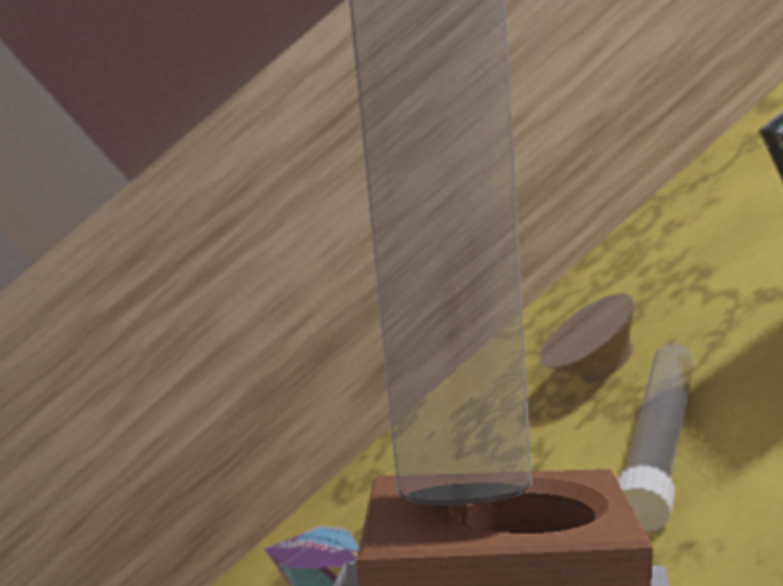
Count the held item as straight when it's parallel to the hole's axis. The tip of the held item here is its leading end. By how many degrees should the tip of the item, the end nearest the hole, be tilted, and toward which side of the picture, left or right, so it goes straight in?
2° to the left
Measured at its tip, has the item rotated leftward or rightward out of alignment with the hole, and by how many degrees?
Rightward, 2°
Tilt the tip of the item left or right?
Left
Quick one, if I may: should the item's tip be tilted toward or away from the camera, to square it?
Away
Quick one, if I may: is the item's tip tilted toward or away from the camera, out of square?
Toward
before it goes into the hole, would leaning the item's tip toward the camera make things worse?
yes
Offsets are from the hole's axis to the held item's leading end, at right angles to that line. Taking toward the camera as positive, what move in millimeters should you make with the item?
-4 mm
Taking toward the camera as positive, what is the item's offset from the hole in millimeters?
4 mm
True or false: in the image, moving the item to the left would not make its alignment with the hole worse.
False
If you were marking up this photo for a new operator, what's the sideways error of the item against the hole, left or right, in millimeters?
Left, 9 mm
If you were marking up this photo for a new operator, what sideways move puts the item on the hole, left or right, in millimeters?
Right, 9 mm
